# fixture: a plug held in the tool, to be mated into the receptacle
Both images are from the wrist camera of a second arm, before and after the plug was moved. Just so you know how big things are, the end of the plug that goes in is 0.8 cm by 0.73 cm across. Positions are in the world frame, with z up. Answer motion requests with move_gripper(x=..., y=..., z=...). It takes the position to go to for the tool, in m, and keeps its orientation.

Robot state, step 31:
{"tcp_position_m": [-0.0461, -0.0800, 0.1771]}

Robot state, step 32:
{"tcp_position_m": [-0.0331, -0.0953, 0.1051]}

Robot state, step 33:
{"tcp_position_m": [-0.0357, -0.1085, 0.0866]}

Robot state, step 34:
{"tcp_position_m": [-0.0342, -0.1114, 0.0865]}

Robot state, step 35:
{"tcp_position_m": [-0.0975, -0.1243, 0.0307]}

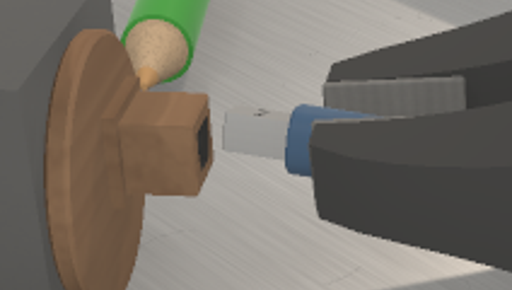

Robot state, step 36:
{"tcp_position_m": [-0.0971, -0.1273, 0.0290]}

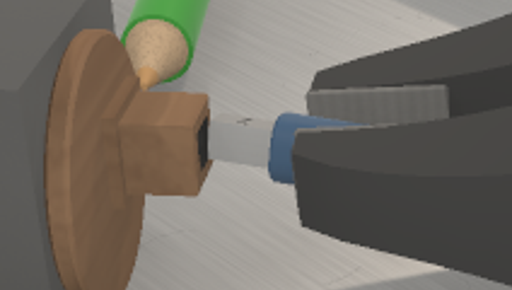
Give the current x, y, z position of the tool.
[-0.0971, -0.1273, 0.0290]
